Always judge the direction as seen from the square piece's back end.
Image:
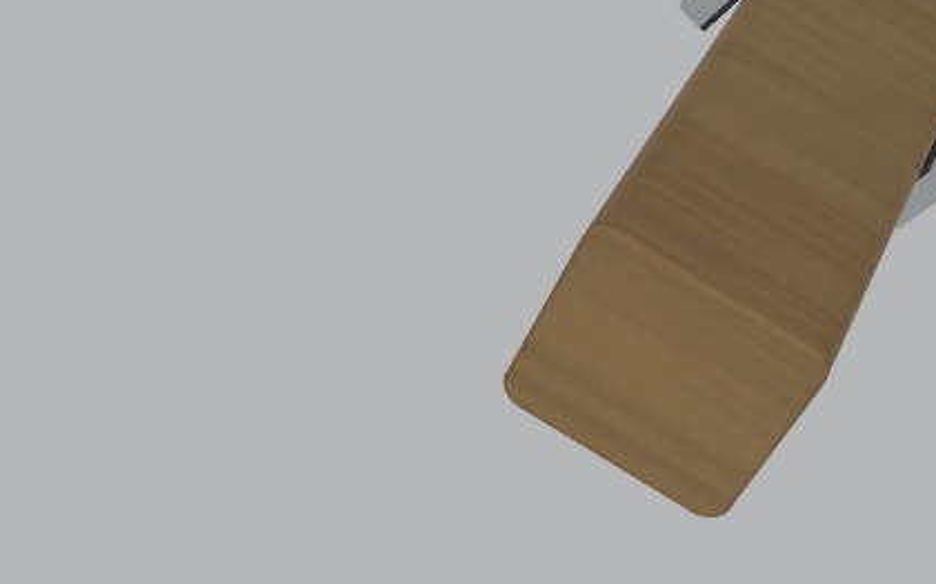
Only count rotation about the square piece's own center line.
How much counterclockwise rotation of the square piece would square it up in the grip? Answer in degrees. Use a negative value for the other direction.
+16
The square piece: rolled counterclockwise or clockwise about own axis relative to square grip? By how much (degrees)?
clockwise, 16°
